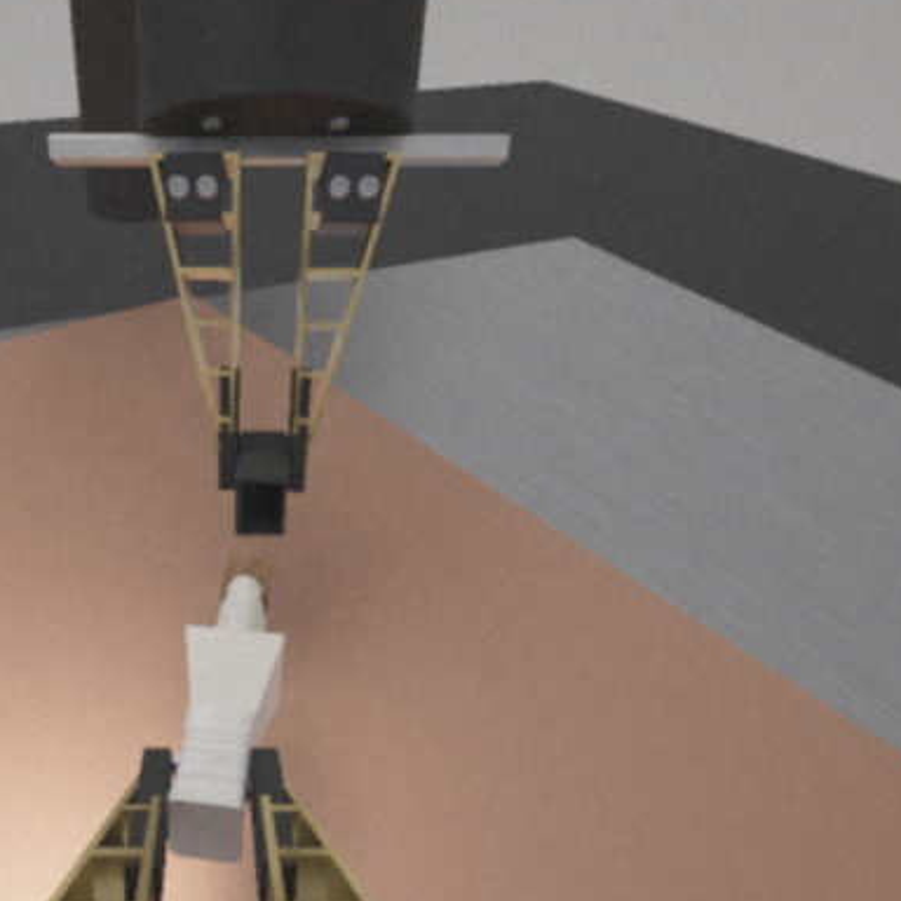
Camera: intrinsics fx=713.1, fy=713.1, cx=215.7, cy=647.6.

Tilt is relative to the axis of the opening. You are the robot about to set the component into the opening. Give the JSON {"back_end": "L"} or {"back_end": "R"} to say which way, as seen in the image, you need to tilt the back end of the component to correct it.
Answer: {"back_end": "R"}
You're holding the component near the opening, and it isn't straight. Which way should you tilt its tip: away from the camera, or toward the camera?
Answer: away
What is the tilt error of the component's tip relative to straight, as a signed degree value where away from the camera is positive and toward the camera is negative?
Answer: -4°
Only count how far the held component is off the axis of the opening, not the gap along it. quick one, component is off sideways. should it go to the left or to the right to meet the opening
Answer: to the right
